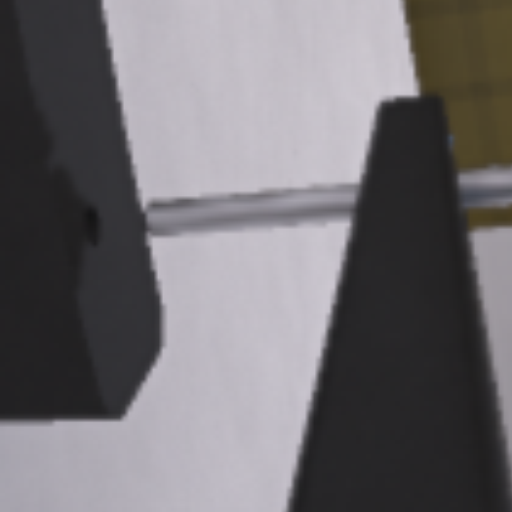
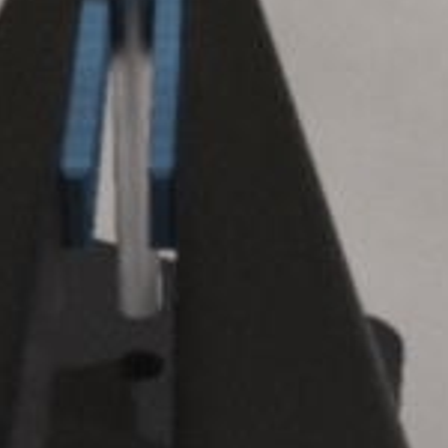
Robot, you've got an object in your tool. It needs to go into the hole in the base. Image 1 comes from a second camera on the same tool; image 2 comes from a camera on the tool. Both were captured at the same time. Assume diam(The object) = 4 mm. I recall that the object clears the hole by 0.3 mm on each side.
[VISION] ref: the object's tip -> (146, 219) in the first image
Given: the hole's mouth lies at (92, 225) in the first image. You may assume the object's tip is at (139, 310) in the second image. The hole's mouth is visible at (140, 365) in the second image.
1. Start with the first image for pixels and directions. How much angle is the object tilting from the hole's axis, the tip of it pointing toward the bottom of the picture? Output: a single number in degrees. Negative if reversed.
0.0
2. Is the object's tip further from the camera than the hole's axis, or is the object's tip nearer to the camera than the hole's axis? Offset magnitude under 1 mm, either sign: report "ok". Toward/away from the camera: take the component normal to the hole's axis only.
ok
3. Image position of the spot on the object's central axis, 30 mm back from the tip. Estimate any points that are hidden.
(419, 194)
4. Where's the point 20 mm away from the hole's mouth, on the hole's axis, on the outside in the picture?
(268, 211)
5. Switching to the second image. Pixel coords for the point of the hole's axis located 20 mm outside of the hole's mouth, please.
(137, 188)
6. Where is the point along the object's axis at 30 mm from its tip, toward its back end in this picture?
(133, 26)
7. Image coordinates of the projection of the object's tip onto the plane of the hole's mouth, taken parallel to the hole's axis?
(140, 363)
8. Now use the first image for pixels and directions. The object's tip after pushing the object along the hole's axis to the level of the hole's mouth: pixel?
(93, 223)
